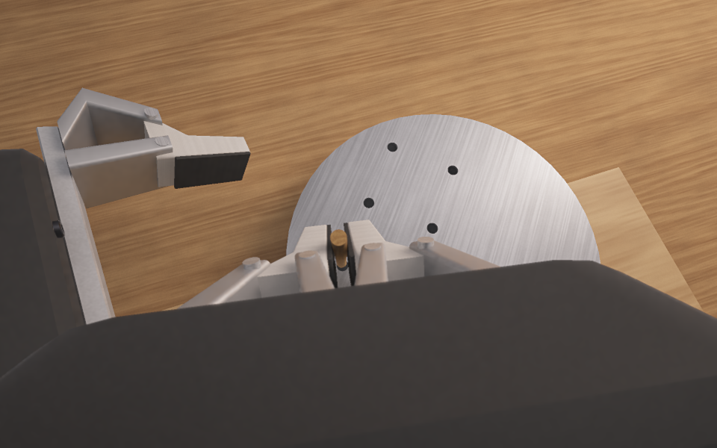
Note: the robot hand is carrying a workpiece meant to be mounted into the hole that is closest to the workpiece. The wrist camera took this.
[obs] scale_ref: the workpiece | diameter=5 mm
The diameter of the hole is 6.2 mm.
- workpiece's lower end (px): (341, 262)
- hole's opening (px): (342, 265)
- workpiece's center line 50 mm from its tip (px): (339, 242)
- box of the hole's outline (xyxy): [336, 259, 348, 271]
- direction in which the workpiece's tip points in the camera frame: [-0.03, 0.25, 0.97]
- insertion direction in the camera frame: [-0.03, 0.25, 0.97]
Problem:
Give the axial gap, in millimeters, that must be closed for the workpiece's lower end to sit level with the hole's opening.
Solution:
Can't tell exactly when looking along the axis: probably 1 to 17 mm. A side view would help.
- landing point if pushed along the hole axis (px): (341, 265)
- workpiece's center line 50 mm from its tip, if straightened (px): (339, 242)
